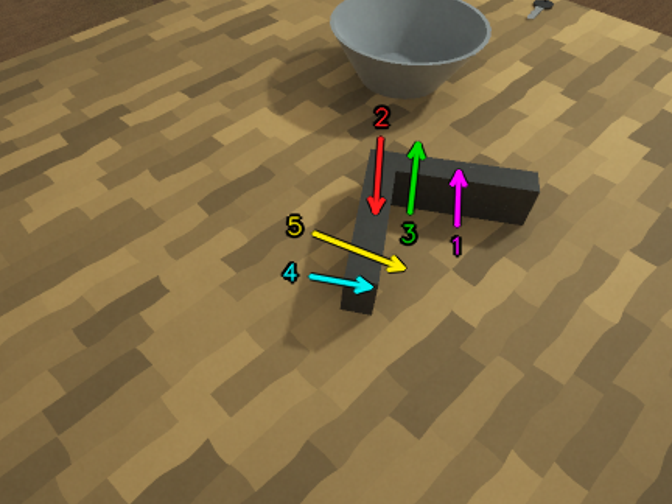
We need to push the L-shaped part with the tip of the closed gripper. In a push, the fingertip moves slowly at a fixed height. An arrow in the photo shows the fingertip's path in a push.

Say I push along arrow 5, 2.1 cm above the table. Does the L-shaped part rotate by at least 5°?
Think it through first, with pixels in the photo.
The push goes from (314, 233) to (402, 268).
In the photo, it goes mostly right.
The center of mass is at (412, 209). Projected to the push's height, it's at (413, 203).
The push's line passes below the center of mass.
Pushing right, below the center of mass, turns it counterclockwise.
Answer: Yes
